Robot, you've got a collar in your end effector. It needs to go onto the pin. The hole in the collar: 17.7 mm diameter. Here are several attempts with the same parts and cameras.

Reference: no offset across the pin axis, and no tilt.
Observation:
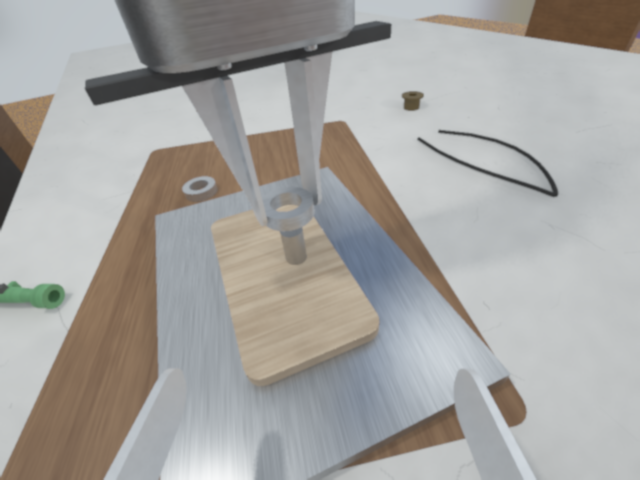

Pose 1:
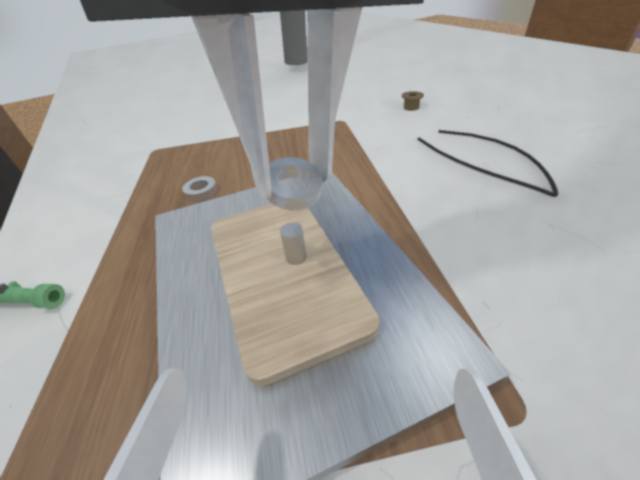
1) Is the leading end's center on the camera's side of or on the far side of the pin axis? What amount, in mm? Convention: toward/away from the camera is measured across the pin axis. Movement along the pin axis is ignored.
Camera's side, 3 mm
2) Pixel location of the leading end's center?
(292, 189)
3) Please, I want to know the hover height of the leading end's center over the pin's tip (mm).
29 mm

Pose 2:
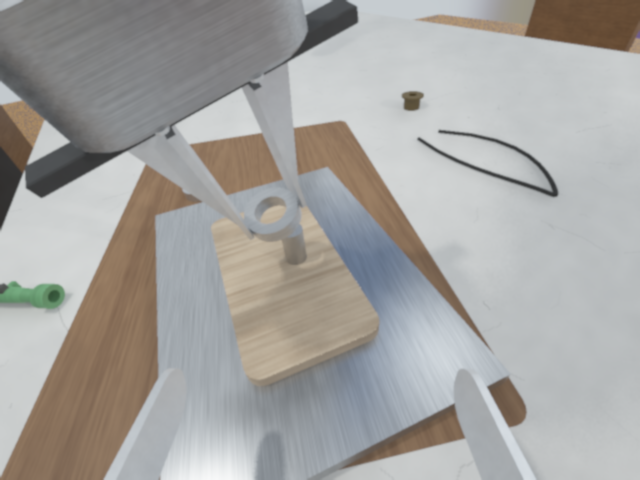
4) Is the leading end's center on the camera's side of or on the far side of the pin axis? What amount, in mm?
Camera's side, 3 mm
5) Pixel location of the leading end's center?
(275, 218)
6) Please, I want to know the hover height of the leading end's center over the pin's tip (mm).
13 mm

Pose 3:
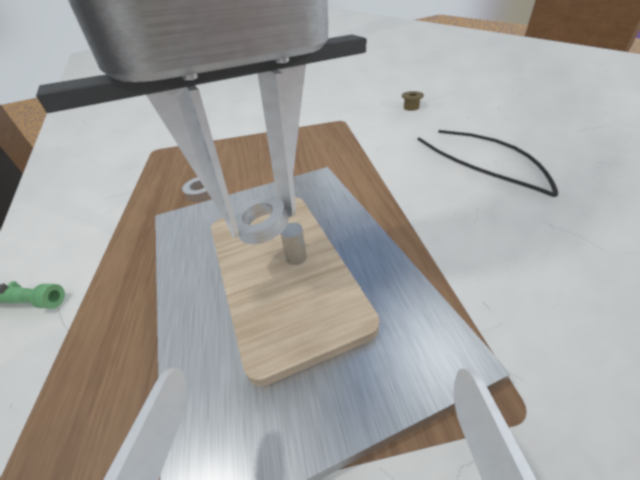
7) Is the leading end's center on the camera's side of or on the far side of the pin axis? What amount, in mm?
Camera's side, 4 mm
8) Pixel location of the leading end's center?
(263, 225)
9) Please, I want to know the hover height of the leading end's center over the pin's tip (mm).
11 mm
